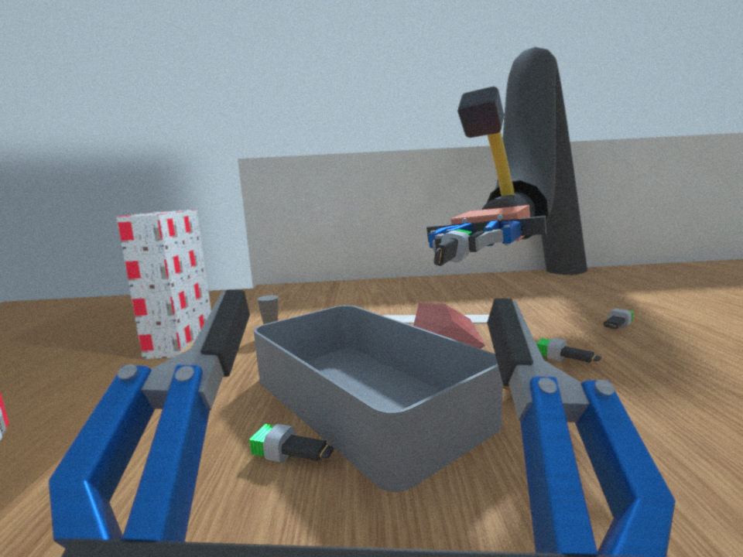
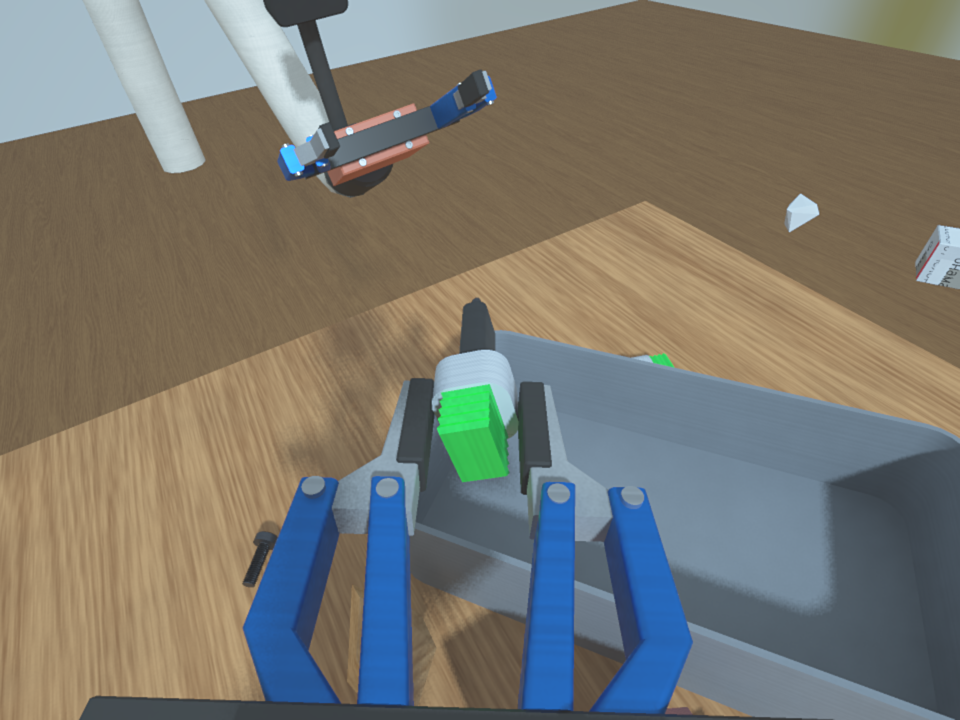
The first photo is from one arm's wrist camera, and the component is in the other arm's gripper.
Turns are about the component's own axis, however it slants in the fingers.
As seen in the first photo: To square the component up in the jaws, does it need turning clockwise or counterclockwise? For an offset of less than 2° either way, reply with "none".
Counterclockwise
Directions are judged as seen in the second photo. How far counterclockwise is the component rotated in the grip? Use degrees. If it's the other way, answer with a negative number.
+16
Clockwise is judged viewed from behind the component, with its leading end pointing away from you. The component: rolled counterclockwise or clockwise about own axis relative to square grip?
Counterclockwise
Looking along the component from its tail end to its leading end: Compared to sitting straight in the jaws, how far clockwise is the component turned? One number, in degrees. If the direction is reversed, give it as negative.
-16
